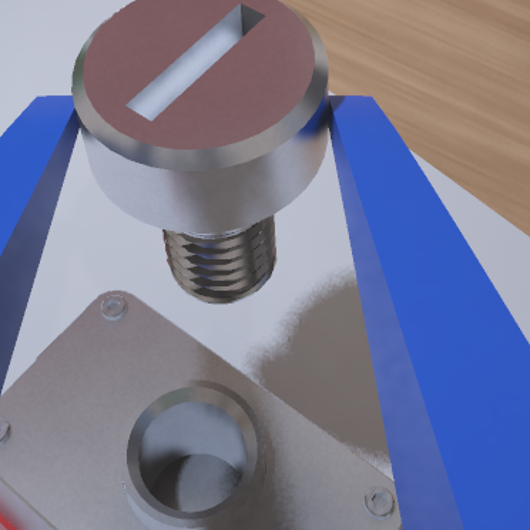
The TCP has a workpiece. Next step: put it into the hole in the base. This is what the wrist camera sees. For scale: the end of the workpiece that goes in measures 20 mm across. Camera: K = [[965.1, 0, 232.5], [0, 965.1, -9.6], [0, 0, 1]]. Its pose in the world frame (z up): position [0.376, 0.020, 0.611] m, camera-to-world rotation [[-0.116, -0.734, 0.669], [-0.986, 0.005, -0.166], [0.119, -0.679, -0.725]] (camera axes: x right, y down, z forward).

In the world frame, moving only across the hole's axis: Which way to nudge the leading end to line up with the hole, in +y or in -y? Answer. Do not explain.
+y
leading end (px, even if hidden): [222, 258]
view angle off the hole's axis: 24 deg
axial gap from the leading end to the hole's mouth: 0.0315 m

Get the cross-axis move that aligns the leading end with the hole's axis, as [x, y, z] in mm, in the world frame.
[-19.3, 9.0, 1.3]

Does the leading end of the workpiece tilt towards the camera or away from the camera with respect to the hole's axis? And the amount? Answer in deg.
1 deg away
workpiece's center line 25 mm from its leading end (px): [212, 172]
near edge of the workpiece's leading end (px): [226, 302]

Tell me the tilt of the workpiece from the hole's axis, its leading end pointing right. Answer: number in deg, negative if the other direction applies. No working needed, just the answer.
2

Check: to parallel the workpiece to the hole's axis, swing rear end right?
yes

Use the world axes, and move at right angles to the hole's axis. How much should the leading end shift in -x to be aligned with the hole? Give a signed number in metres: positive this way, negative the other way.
0.0193

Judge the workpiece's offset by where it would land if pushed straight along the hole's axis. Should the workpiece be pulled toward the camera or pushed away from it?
pulled

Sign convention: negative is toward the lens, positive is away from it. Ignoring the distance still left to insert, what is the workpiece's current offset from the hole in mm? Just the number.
19.7
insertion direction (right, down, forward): [0.02, 0.76, 0.65]

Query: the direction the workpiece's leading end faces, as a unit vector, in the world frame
[-0.11, -0.17, -0.98]

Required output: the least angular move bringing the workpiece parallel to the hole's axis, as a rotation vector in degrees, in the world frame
[2, 1, 0]
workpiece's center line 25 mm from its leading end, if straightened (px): [218, 170]
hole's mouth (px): [192, 449]
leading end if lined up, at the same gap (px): [182, 364]
